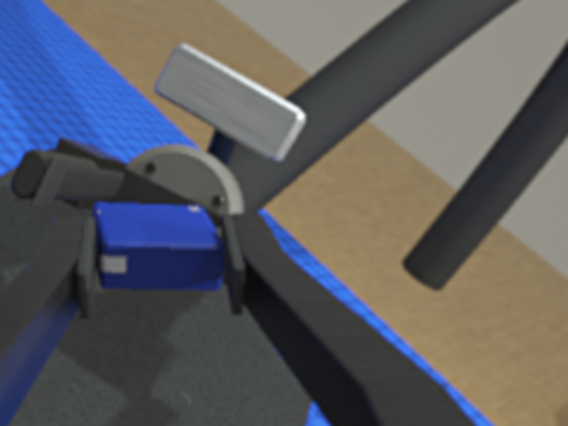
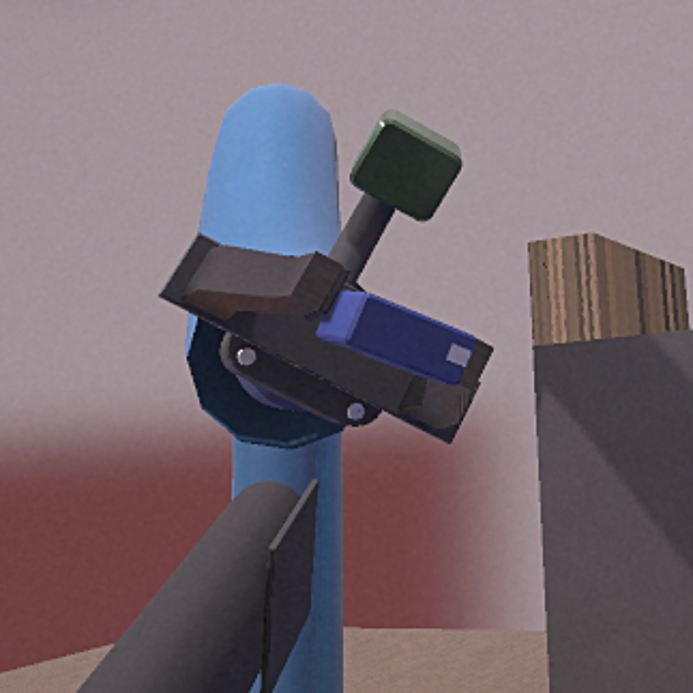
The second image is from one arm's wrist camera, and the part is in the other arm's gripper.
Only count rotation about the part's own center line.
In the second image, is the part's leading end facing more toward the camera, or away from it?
Toward

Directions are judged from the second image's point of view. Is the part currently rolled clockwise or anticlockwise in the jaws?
Anticlockwise
